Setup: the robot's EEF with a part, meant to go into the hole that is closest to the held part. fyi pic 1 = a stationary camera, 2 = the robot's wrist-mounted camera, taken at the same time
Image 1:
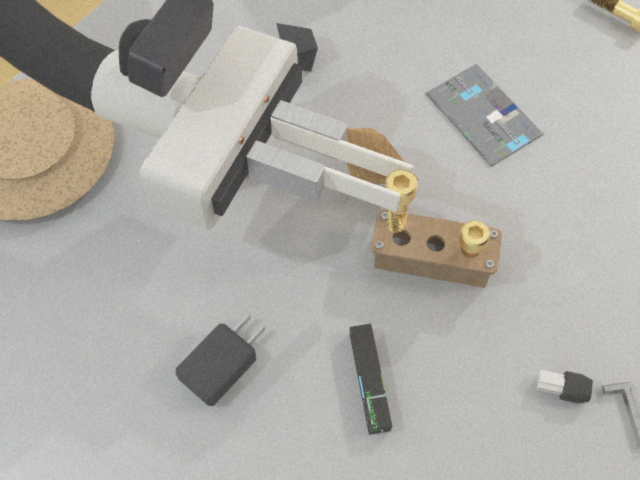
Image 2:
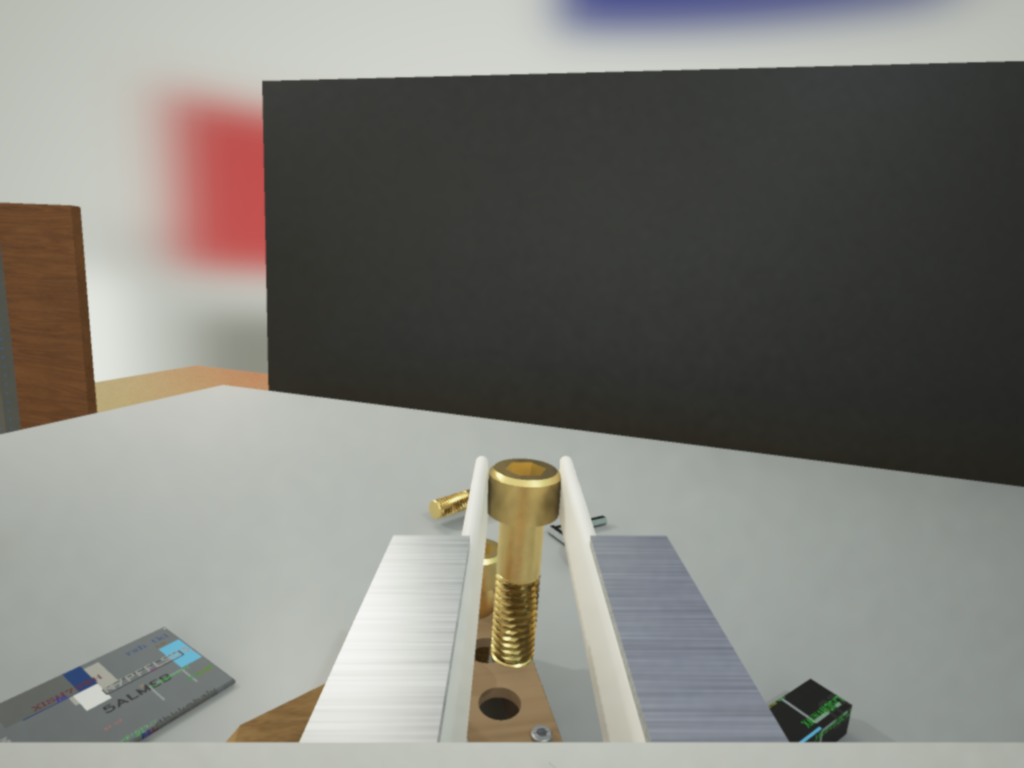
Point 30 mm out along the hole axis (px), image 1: [404, 215]

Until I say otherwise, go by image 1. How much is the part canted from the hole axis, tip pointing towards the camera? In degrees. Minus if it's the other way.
0
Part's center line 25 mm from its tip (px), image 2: [518, 569]
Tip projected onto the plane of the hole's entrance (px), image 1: [394, 238]
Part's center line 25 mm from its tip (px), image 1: [398, 205]
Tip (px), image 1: [396, 224]
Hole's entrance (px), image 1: [401, 237]
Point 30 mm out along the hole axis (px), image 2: [506, 608]

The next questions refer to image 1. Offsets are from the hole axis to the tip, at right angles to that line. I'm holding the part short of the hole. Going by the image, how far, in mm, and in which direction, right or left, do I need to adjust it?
4.6 mm, right
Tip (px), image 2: [512, 654]
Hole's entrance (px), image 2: [499, 703]

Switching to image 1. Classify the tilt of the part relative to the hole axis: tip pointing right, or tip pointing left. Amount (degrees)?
0°
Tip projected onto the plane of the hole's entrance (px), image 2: [508, 714]

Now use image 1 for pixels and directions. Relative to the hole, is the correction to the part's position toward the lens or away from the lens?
Away from the lens

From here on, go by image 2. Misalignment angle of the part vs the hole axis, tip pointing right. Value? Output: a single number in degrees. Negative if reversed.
0
